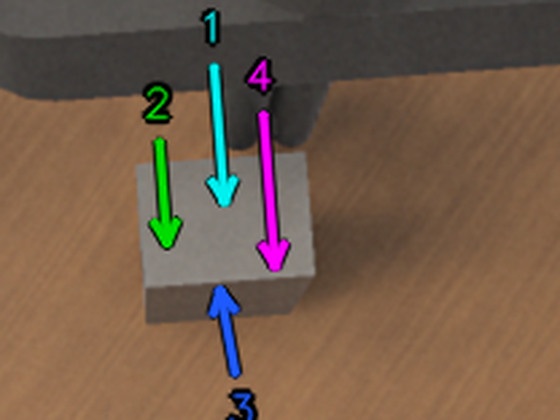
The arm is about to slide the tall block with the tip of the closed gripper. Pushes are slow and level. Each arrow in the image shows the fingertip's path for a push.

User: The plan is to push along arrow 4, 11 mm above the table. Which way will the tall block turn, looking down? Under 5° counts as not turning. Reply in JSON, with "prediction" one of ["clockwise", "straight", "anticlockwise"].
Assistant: {"prediction": "clockwise"}
